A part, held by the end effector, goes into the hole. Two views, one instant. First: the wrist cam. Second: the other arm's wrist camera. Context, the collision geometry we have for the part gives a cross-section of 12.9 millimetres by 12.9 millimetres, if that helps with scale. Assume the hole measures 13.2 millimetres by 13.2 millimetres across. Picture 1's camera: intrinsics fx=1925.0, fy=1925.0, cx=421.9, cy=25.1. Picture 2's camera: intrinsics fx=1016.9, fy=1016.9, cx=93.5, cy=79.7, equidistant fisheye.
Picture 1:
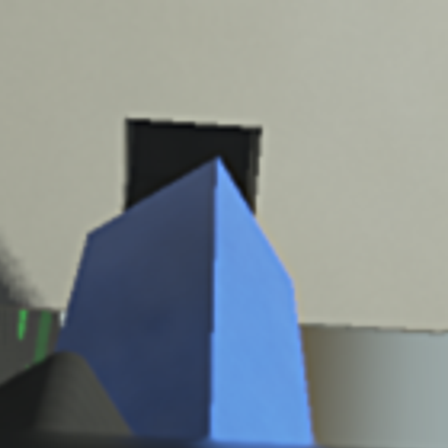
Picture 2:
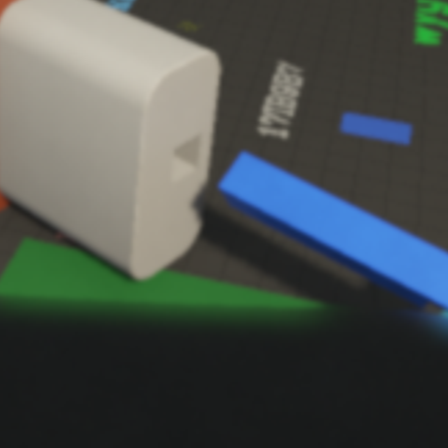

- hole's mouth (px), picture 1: (188, 189)
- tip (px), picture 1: (191, 257)
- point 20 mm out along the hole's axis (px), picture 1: (183, 243)
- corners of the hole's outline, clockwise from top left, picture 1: (124, 117), (262, 127), (251, 259), (114, 251)
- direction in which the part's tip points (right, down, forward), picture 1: [-0.10, -0.15, 0.98]
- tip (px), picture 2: (236, 179)
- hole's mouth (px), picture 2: (186, 158)
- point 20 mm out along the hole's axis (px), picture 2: (237, 185)
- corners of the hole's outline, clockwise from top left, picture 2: (174, 149), (201, 133), (197, 168), (170, 184)
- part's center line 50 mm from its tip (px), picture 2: (376, 251)
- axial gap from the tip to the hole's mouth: 18 mm
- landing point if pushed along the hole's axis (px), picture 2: (189, 154)
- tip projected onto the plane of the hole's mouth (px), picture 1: (194, 207)

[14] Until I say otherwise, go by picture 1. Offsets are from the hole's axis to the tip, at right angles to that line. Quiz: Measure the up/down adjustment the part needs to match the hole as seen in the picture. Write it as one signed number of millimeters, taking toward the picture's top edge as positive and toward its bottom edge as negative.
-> +2 mm

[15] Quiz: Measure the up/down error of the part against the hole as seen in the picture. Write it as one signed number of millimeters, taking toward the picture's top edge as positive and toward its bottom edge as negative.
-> -2 mm

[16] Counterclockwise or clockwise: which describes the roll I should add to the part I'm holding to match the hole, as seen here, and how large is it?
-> Clockwise, 35°.

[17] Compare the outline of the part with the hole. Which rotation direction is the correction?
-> Clockwise
